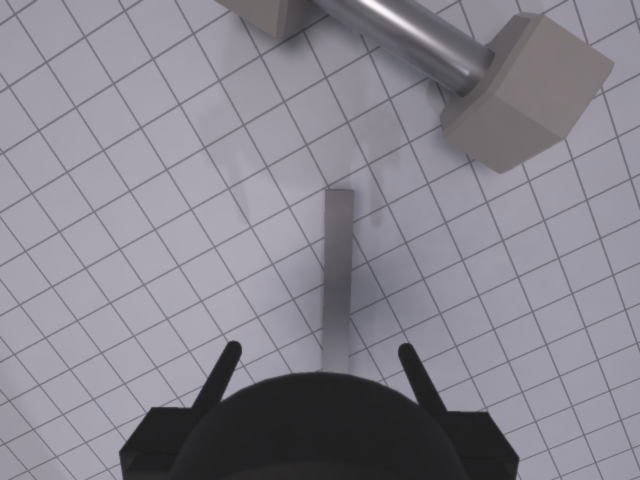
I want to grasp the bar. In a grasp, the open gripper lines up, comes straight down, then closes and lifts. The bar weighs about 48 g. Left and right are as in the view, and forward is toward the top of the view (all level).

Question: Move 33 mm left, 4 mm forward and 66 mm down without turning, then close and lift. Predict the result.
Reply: A finger hits the bar on the way in.
